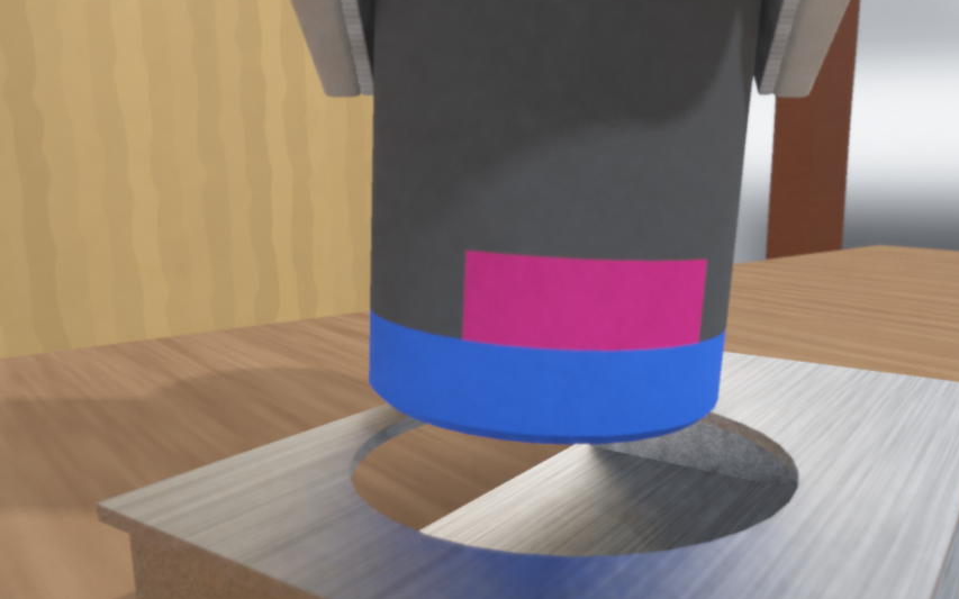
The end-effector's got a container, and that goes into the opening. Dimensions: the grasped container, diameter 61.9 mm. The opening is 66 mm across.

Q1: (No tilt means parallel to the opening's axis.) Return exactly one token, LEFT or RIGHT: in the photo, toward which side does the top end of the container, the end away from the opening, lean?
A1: RIGHT
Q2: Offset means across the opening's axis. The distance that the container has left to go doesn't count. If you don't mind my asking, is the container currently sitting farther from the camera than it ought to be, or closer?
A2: farther
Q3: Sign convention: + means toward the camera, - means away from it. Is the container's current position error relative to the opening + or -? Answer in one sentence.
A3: The error is -.
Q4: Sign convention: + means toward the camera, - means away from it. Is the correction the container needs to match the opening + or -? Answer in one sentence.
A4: The correction is +.
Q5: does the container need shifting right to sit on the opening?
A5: yes
